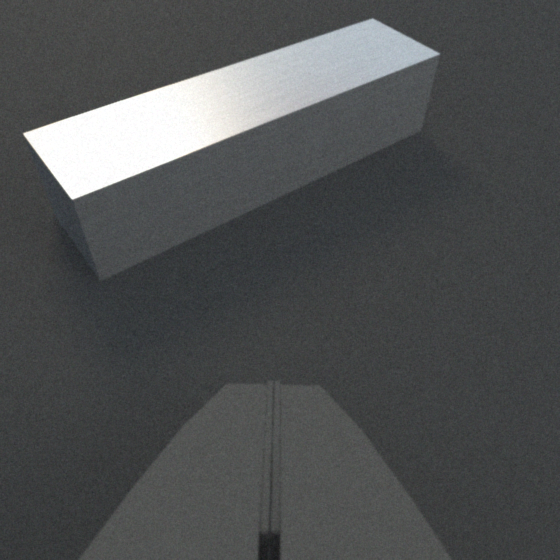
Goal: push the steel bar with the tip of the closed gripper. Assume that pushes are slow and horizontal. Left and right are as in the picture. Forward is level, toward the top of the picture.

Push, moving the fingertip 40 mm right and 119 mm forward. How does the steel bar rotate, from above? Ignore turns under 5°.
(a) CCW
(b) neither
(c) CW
a

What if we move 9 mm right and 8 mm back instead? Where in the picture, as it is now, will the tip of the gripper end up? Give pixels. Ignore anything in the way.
(322, 451)
